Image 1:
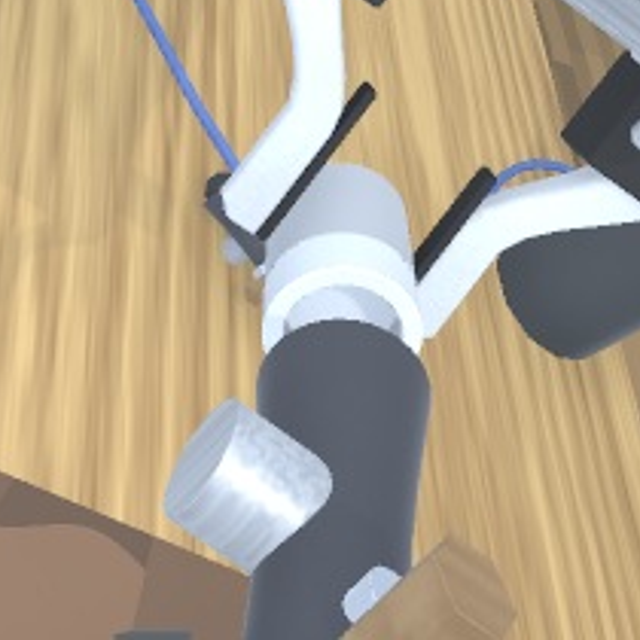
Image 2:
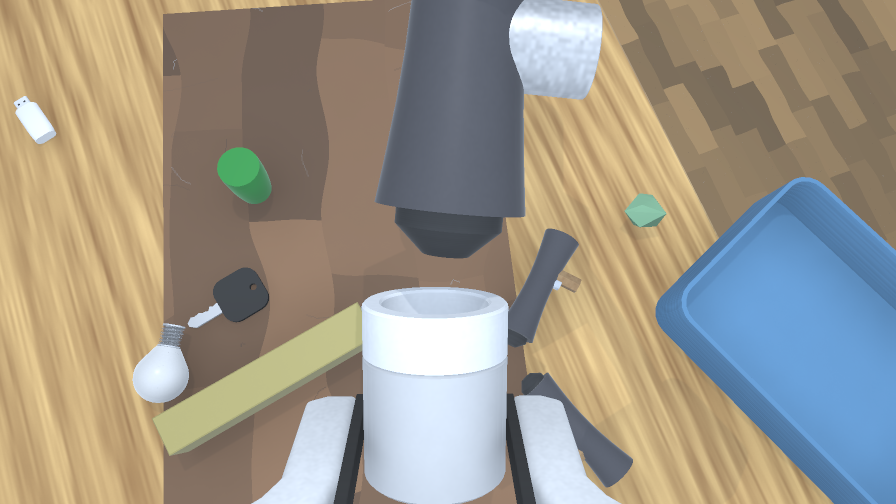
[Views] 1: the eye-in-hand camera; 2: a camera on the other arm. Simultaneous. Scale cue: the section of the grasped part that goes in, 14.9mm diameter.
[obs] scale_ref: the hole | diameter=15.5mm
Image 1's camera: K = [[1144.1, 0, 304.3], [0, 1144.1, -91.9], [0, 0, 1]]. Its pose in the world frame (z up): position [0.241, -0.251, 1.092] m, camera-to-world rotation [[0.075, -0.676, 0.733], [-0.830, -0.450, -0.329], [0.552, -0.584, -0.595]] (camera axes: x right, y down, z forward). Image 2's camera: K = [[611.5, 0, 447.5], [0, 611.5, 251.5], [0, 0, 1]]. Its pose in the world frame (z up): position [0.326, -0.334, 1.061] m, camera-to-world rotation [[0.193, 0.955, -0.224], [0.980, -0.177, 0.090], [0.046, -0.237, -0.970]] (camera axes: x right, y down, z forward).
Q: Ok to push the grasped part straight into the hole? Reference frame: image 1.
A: Not yet. Swing the grasped part's tail end 4.3 degrees right and 3.2 degrees to the far side, pivoting on its tip. Shift the grasped part 2.5 mm to the far side. Then slide it straight in.
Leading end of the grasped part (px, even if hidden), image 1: (345, 359)
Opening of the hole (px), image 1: (342, 337)
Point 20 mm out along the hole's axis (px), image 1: (347, 456)
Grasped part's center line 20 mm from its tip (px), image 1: (337, 481)
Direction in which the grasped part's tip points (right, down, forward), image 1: [0.08, -0.27, 0.96]
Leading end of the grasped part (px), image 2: (445, 254)
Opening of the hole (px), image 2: (435, 300)
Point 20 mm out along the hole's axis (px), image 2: (435, 160)
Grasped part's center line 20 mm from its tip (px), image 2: (459, 108)
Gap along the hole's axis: 7.1 mm
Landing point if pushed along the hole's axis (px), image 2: (445, 304)
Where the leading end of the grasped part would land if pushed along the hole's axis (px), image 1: (343, 321)
